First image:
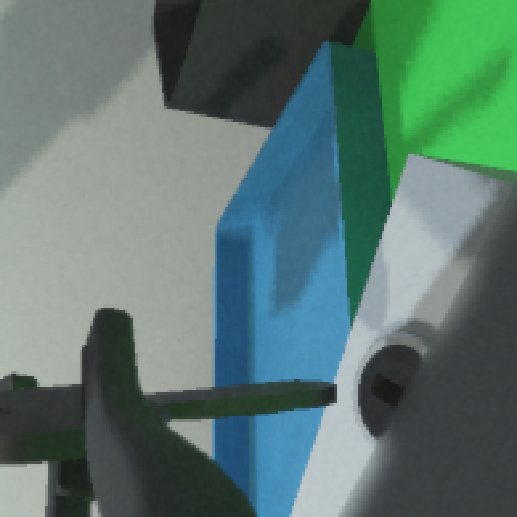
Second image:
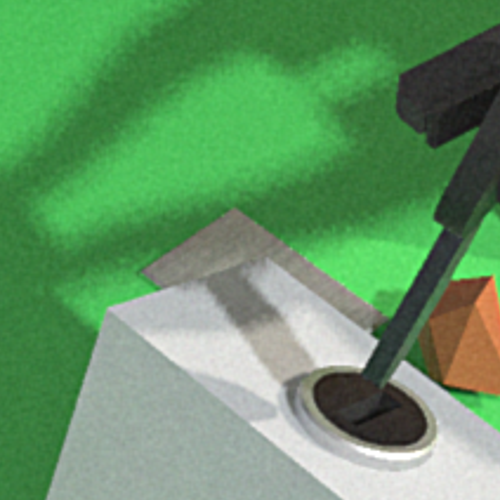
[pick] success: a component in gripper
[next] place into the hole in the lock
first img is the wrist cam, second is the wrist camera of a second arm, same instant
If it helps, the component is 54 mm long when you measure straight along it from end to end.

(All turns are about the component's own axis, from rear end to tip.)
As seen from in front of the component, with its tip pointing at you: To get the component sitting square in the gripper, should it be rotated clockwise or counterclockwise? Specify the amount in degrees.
Counterclockwise, 25°
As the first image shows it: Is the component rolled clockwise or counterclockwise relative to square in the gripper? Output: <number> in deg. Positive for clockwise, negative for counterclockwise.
-25
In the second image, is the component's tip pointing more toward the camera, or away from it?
Away
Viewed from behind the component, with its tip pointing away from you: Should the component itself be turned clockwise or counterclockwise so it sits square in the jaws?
Clockwise
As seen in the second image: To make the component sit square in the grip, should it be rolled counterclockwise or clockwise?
Clockwise
